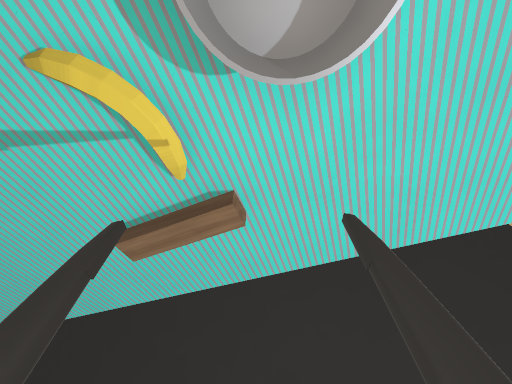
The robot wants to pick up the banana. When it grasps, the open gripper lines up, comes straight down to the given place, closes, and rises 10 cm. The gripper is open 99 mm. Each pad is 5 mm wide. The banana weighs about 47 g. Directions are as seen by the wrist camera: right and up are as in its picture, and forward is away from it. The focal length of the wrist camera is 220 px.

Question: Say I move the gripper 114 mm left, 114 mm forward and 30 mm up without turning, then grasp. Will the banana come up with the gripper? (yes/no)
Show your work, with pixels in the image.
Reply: Open fingertips: (77, 176) and (179, 173)
Their height above the table: 5 mm
Way in: a finger hits the banana at (177, 174).
Answer: no
